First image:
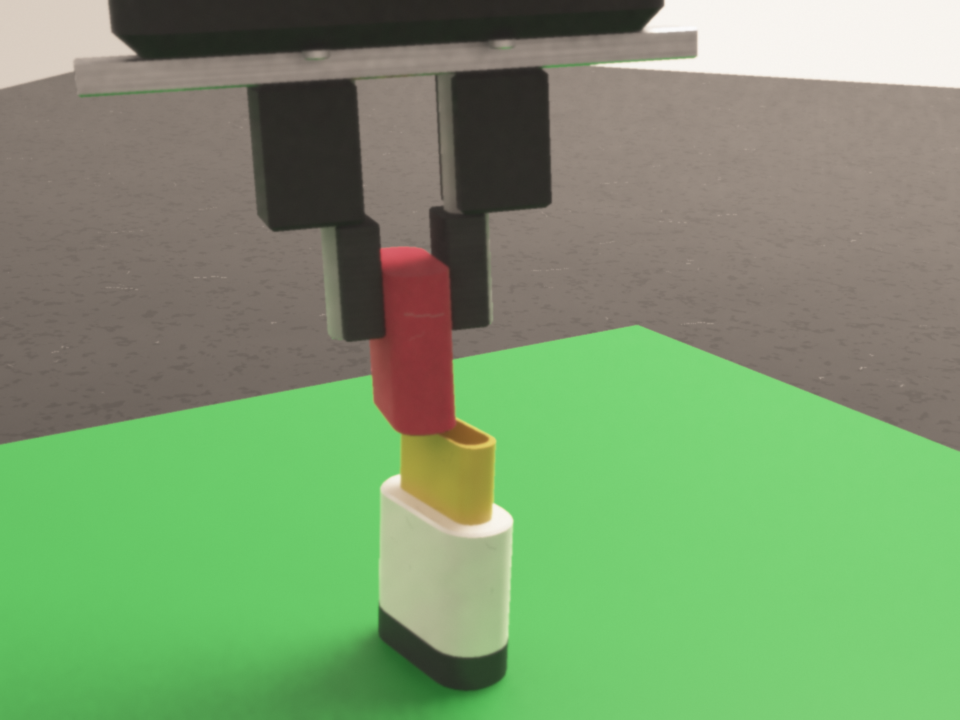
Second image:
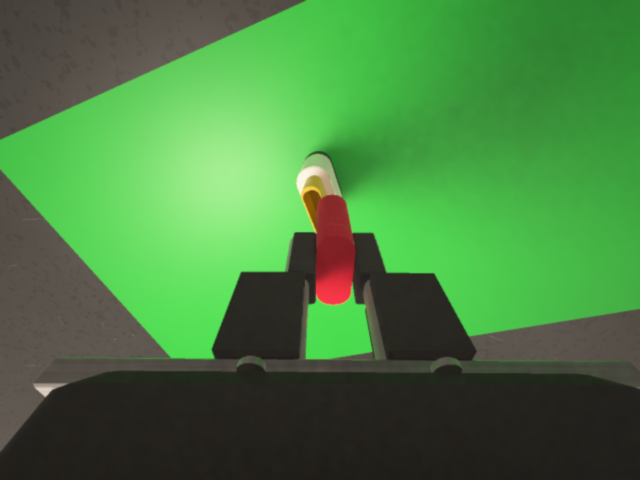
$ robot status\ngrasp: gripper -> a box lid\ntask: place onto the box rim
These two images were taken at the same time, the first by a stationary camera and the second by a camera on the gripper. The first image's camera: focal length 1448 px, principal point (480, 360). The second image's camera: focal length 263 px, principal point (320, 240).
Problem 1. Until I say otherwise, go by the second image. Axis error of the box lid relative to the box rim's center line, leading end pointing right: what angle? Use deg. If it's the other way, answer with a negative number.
-3
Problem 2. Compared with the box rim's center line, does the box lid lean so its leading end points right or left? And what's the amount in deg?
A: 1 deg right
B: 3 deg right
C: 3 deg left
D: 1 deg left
C
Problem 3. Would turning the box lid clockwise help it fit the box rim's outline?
No.
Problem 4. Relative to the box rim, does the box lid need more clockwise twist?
No.
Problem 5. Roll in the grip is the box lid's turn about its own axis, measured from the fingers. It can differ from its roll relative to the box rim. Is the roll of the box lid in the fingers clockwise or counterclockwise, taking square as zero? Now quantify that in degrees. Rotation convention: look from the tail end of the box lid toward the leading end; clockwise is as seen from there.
0 deg
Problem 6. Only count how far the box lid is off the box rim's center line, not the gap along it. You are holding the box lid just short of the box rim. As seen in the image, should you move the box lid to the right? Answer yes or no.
No
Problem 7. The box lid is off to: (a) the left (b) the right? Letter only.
b
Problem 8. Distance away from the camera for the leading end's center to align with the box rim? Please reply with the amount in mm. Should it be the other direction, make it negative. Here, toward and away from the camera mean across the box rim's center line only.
-4.3
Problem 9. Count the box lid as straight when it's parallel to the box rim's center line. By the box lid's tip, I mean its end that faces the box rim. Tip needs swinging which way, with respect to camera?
Away from the camera.
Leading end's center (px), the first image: (413, 413)
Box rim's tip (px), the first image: (447, 426)
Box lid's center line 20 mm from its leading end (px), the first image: (408, 316)
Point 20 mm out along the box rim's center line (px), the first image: (449, 330)
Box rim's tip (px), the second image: (318, 214)
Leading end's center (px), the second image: (331, 226)
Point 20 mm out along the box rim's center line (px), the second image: (314, 237)
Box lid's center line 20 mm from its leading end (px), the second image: (333, 253)
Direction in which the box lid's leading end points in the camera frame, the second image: [0.00, -0.56, 0.83]
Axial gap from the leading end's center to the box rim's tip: 1.4 mm
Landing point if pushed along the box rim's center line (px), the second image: (331, 224)
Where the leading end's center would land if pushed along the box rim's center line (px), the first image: (413, 420)
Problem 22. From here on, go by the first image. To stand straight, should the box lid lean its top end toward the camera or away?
toward
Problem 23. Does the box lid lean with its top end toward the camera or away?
away
